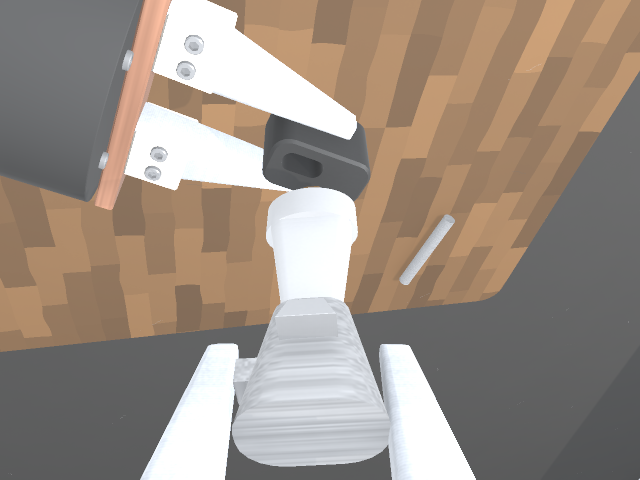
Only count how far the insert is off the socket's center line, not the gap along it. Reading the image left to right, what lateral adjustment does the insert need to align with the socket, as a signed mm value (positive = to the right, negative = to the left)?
-2.7 mm
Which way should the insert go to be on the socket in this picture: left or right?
left
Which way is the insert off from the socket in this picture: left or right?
right
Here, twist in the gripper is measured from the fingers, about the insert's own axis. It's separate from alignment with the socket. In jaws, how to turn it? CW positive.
+5°
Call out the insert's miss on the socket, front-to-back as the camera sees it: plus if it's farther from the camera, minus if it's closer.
+7.6 mm
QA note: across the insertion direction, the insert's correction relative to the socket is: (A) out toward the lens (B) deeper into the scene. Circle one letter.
A
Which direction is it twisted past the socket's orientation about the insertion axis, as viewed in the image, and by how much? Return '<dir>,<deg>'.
counterclockwise,29
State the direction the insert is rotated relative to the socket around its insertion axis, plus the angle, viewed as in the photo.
counterclockwise, 29°
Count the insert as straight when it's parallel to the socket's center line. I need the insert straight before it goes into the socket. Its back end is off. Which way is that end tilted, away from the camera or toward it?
Toward the camera.
